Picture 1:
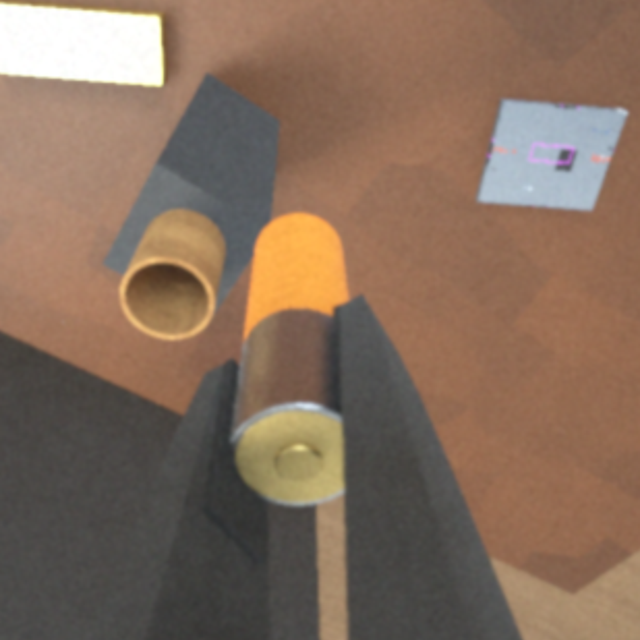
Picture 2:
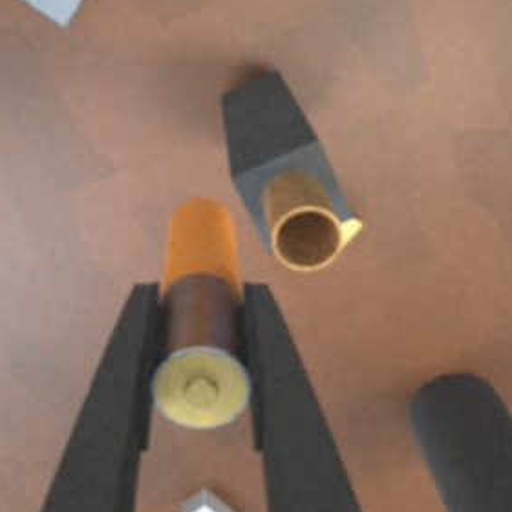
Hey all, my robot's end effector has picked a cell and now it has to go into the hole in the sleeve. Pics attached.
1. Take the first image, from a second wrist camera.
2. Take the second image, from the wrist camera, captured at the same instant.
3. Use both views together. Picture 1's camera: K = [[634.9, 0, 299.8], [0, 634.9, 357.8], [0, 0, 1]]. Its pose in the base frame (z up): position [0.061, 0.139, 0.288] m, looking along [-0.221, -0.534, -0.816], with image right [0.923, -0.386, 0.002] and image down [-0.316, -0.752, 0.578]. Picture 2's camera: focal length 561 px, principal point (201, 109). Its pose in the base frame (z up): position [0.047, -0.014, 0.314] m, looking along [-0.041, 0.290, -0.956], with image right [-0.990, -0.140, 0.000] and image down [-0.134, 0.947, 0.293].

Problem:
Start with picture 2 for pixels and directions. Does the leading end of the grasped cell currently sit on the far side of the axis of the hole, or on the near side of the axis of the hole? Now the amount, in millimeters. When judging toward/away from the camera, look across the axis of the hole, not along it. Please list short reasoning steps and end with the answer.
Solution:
Picture 2: leading end at (201, 226), hole at (307, 239)
Picture 1: leading end at (298, 254), hole at (167, 300)
Let g be the gap along the axis, d the offset away from picture 2's camera, and s the offset to the right in picture 2
s ≈ -33.9 mm
In picture 2 it looks -14.4 mm out along the axis: 0.52 g + 0.84 d + 0.14 s = -14.4
In picture 1 it looks -20.7 mm out along the axis: 0.53 g - 0.37 d + 0.76 s = -20.7
Solving: g = 1.1 mm, d = -12.2 mm
Answer: Near side, 12.2 mm

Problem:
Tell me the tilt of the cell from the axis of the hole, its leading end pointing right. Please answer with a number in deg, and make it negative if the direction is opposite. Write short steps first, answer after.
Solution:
Leading end at (201, 226)
50 mm back along its center line: (201, 326)
If it were straight, that would be at (201, 326)
The difference has a component of 0.0 px left
At about 4.08 px/mm, that's 0.0 / 4.08 = 0.0 mm
Its tail end leans asin(0.0 / 50) = 0° that way
Answer: 0
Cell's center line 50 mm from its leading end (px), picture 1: (298, 379)
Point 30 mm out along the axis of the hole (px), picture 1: (143, 370)
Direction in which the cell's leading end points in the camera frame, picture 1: [0.00, -0.58, 0.82]
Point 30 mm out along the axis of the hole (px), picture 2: (327, 293)
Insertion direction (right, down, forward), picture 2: [0.00, -0.29, 0.96]
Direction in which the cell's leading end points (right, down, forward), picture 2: [0.00, -0.29, 0.96]
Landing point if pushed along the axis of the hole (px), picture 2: (201, 224)
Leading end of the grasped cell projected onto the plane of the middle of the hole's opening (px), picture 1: (298, 251)
